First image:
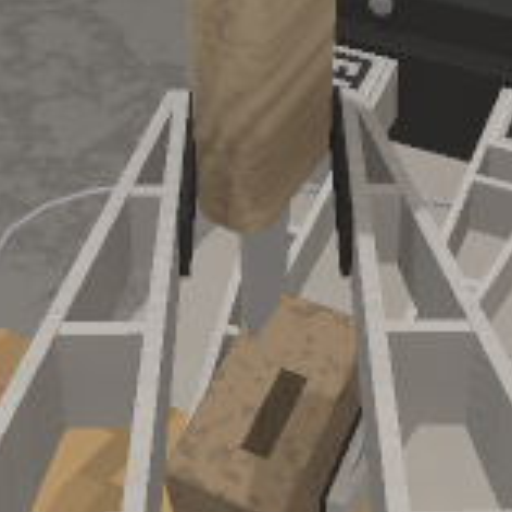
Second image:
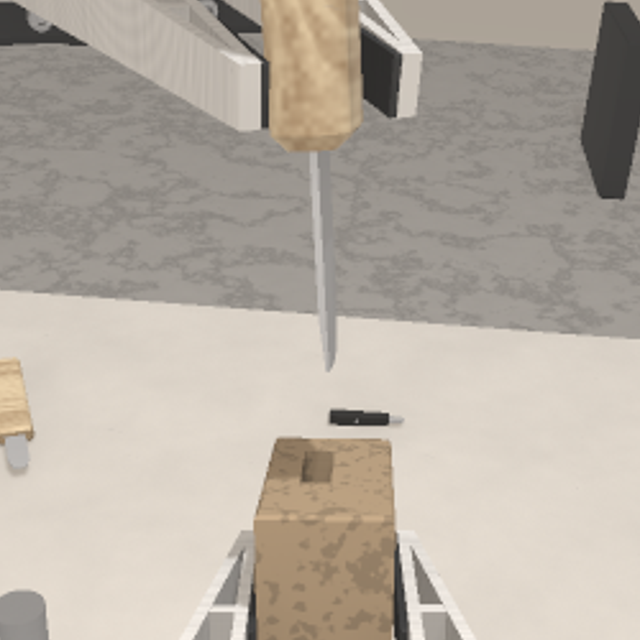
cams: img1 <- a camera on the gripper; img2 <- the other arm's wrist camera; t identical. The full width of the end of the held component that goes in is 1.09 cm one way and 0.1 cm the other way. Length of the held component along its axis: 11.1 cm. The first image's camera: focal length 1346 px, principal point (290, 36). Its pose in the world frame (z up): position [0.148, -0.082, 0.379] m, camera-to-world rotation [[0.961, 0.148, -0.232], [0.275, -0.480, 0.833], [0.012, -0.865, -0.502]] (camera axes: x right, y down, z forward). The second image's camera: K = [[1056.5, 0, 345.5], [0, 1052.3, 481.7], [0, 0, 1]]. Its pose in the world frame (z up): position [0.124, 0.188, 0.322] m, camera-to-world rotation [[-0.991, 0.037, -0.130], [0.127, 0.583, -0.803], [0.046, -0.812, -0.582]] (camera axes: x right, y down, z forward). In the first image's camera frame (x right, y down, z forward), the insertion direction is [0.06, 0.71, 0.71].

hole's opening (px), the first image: (274, 412)
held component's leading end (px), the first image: (265, 322)
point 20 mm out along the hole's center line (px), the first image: (264, 338)
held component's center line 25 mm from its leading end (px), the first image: (265, 209)
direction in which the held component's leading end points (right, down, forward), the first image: [-0.01, 0.73, 0.69]
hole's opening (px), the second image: (317, 466)
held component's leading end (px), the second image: (331, 365)
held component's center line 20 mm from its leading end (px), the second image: (323, 223)
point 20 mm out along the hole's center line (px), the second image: (317, 337)
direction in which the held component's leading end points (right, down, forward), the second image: [0.04, 0.92, 0.40]
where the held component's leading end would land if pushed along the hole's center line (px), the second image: (330, 476)
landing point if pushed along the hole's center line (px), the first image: (273, 384)
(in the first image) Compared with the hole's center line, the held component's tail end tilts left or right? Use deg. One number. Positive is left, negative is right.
-4
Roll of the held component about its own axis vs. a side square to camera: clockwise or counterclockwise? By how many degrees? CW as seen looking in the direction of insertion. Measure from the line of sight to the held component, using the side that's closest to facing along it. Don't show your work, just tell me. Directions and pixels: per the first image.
31 degrees clockwise
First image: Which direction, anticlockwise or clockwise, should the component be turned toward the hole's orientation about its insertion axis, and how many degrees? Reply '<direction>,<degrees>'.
anticlockwise,6
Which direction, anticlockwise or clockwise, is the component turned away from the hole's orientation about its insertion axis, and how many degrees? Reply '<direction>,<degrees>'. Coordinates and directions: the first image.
clockwise,6
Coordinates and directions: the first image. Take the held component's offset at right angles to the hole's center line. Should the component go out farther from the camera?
No
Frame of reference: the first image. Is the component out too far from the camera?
Yes
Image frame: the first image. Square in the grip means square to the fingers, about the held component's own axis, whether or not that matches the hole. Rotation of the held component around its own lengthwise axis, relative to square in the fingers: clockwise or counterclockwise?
clockwise
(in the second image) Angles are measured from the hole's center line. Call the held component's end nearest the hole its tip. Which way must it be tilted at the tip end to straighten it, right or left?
left
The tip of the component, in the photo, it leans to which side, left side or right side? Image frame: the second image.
right
